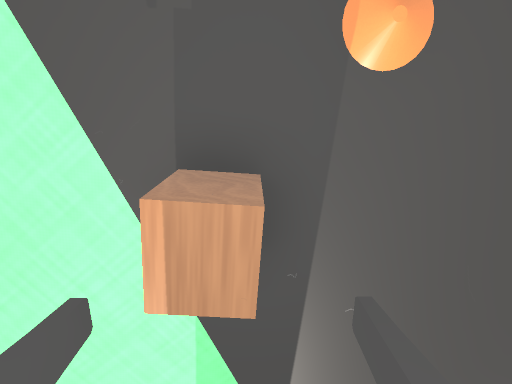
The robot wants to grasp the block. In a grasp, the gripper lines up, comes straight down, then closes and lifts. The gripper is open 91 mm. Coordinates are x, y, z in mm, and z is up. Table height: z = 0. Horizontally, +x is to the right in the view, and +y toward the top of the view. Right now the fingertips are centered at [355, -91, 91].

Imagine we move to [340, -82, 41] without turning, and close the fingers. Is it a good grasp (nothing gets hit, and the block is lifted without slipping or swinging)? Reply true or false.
true

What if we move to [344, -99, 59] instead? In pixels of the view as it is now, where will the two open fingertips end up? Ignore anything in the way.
[108, 280] and [305, 279]

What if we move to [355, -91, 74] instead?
[113, 284] and [339, 283]

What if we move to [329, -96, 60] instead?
[72, 276] and [273, 276]
